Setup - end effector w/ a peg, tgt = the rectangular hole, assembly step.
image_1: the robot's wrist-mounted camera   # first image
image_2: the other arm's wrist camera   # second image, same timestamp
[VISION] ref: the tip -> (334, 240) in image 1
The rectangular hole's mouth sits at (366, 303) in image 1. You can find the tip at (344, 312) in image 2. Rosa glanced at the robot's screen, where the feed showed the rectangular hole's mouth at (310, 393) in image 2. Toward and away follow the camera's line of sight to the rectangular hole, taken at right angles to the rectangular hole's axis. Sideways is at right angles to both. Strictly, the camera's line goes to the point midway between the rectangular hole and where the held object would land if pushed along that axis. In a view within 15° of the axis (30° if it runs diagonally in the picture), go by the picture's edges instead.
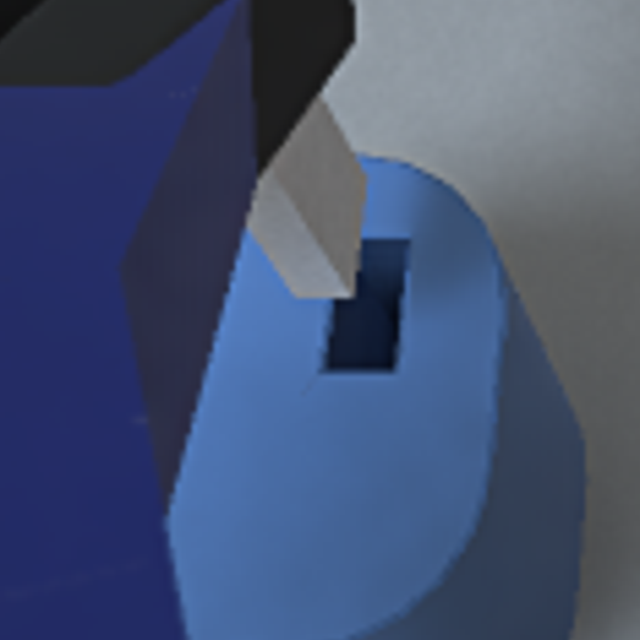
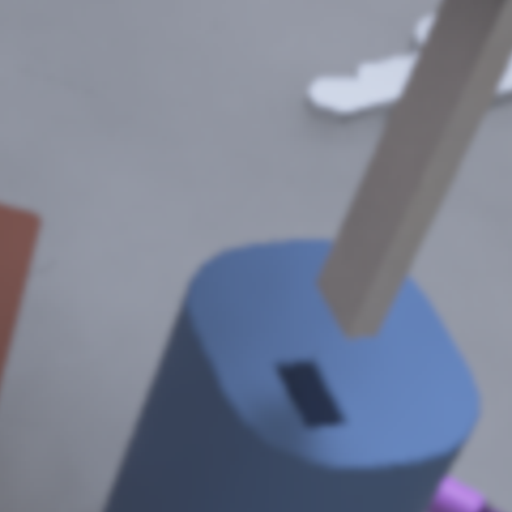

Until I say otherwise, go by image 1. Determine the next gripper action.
It's lined up and straight, so push it straight in.
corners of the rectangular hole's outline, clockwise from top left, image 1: (340, 238), (408, 238), (393, 369), (323, 369)
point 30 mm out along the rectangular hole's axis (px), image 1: (272, 151)
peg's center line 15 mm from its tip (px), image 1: (284, 160)
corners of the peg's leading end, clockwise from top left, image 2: (319, 289), (342, 286), (369, 336), (346, 338)
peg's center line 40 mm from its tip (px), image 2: (479, 22)
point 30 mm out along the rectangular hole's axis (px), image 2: (400, 201)
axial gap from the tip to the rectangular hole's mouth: 13.4 mm
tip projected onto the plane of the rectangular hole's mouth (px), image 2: (306, 393)
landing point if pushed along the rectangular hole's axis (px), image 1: (373, 303)
